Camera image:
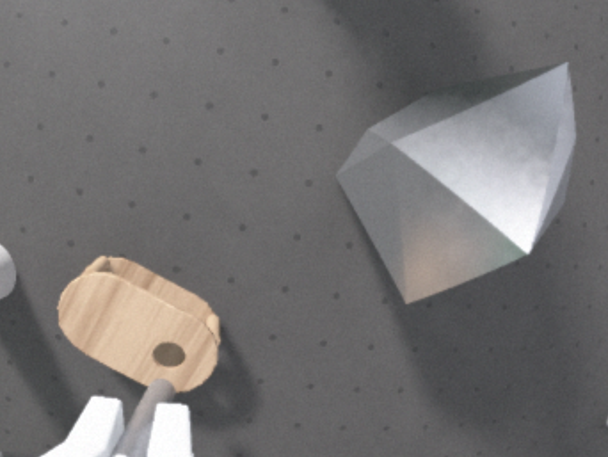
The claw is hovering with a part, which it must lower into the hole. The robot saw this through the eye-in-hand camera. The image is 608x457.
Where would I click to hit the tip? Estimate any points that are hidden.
(163, 388)
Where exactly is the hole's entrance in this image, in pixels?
(168, 356)
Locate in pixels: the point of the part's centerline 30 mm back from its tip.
(138, 439)
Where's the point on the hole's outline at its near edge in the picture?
(172, 342)
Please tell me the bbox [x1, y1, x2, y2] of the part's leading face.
[153, 380, 172, 396]
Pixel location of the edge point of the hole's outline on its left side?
(152, 352)
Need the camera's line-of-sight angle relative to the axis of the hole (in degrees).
28.2°
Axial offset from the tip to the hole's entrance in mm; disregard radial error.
10.7 mm
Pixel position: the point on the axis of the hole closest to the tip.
(165, 371)
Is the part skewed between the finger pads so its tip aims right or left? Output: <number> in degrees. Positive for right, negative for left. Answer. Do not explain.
5.6
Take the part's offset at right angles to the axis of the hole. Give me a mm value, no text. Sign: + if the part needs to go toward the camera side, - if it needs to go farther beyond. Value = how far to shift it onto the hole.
6.6
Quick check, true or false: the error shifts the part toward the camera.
False
